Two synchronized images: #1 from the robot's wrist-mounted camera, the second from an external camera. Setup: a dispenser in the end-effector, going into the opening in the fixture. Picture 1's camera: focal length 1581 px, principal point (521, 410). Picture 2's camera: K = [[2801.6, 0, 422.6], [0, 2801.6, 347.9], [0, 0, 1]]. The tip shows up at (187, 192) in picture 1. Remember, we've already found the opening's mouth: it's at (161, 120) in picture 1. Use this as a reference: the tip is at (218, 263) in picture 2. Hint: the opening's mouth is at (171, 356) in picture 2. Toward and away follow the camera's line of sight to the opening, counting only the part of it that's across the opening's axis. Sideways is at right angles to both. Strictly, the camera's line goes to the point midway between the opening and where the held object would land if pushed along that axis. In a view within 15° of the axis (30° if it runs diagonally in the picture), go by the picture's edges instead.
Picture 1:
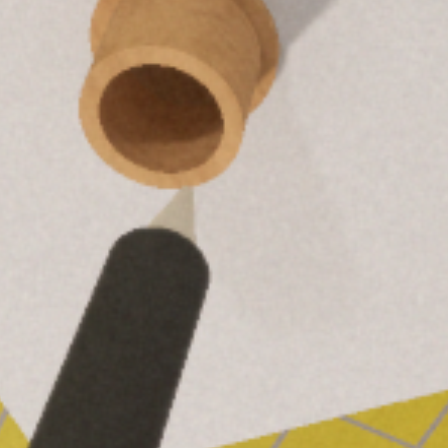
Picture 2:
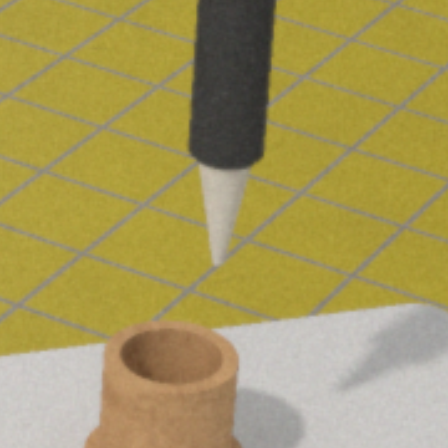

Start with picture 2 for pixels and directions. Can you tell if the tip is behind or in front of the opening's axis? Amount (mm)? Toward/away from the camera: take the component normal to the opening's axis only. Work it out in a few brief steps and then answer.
Picture 2: tip at (218, 263), opening at (171, 356)
Picture 1: tip at (187, 192), opening at (161, 120)
Let g be the gap along the axis, d the offset away from picture 2's camera, and s the offset to the right in picture 2
s ≈ 5.2 mm
In picture 2 it looks 12.7 mm out along the axis: 0.84 g + 0.54 d = 12.7
In picture 1 it looks 6.1 mm out along the axis: 0.54 g - 0.79 d - 0.28 s = 6.1
Solving: g = 14.8 mm, d = 0.5 mm
So: 0.5 mm behind

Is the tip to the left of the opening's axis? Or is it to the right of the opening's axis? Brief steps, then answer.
Tip at (218, 263), opening at (171, 356)
Gap along the axis ≈ 14.8 mm
Pushed straight in, it lands at (210, 356)
Its miss has a component of 38.6 px to the right
Scale that way ≈ 7.44 px/mm
Offset = 38.6 / 7.44 = 5.2 mm
So: right

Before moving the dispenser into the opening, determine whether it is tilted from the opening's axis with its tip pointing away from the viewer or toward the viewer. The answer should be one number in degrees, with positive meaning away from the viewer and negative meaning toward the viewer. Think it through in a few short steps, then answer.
If it were straight, the dispenser would be seen about 59° from end-on
It's seen about 65° from end-on
Its back end leans 65 - 59 = 6° away from the viewer, so its tip points toward the viewer
So: -6

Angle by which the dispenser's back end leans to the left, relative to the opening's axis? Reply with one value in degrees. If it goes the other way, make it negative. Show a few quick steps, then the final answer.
Tip at (218, 263)
30 mm back along its center line: (233, 50)
If it were straight, that would be at (234, 59)
The difference has a component of 2.2 px to the left
At about 7.9 px/mm, that's 2.2 / 7.9 = 0.3 mm
Its back end leans asin(0.3 / 30) = 1° that way, so its tip points to the right
So: 1
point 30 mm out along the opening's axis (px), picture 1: (109, 281)
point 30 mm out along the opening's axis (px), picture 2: (186, 160)
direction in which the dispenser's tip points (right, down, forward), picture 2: [-0.10, 0.89, 0.45]
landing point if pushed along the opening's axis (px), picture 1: (207, 118)

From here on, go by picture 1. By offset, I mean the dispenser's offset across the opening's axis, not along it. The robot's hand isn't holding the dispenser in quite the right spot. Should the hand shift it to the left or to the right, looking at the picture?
It should shift it to the left.

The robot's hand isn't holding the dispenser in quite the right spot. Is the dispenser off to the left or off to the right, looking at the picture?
It's off to the right.
